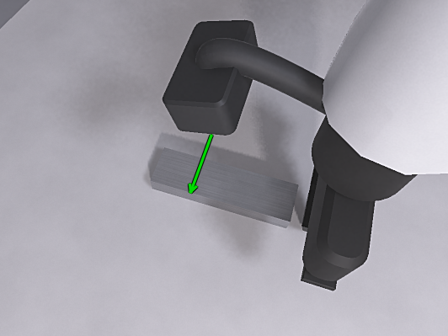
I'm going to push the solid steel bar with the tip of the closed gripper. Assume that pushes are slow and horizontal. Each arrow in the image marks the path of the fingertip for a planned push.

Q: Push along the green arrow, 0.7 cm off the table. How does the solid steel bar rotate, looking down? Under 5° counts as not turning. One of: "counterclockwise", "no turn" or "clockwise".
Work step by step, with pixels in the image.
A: The push goes from (211, 135) to (190, 191).
In the image, it goes mostly down.
The center of mass is at (223, 186).
The push's line passes left of the center of mass.
Pushing down, left of the center of mass, turns it counterclockwise.
Answer: counterclockwise
